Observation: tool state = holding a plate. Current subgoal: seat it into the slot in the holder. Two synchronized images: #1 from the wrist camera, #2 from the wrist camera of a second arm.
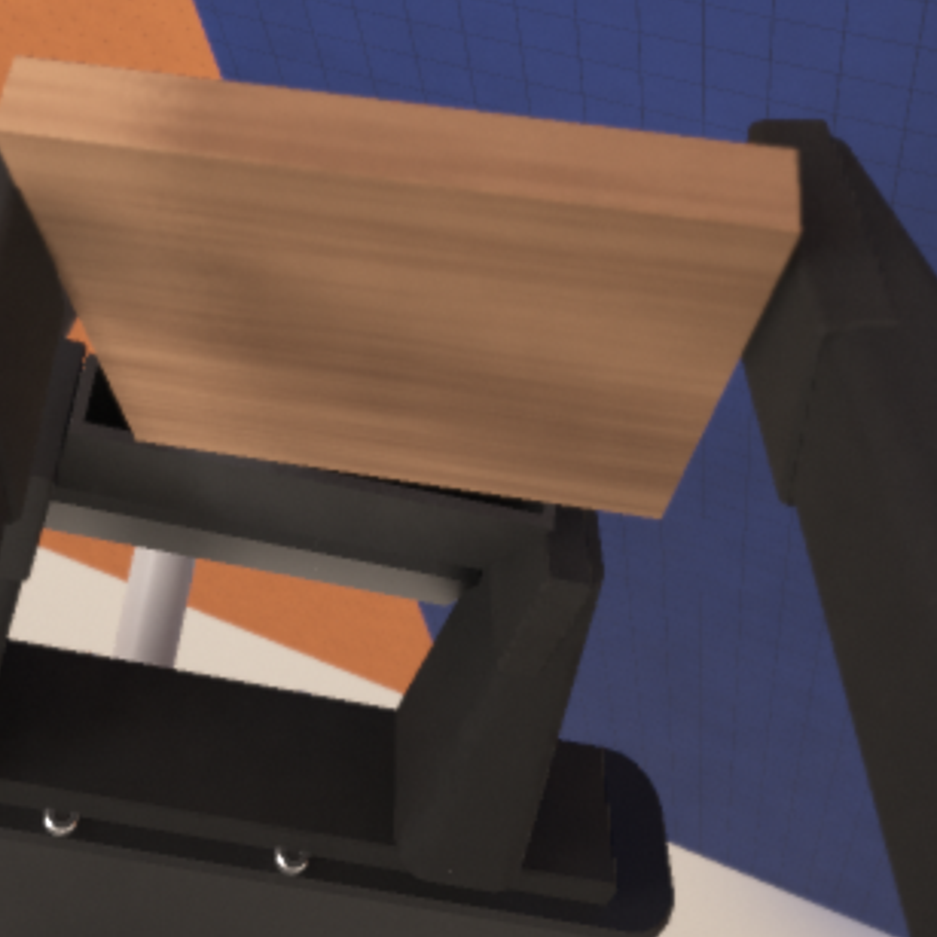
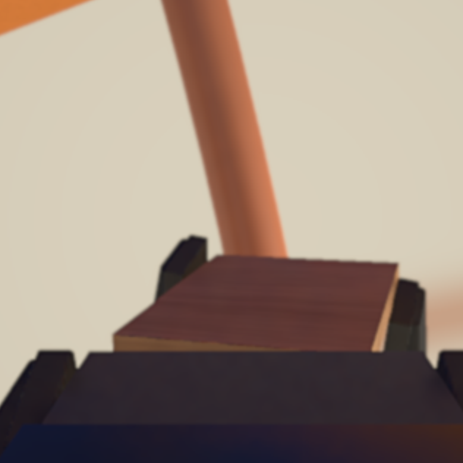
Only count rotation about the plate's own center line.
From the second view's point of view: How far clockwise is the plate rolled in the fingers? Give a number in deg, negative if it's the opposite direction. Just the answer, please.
-9

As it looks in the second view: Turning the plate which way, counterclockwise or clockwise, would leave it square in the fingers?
clockwise

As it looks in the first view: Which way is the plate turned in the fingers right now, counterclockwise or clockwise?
clockwise
